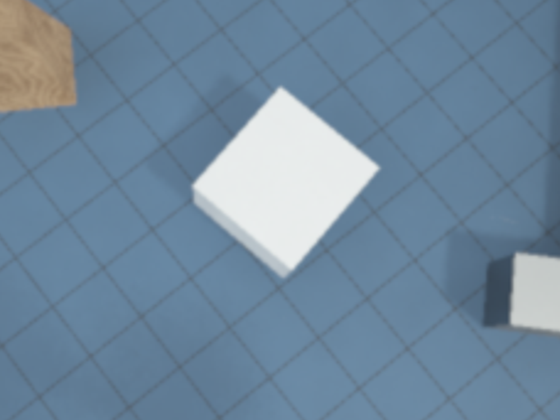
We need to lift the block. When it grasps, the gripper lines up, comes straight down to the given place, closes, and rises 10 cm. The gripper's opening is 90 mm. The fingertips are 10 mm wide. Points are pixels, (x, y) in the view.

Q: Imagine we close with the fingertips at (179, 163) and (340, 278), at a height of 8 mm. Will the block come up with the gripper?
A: Yes.
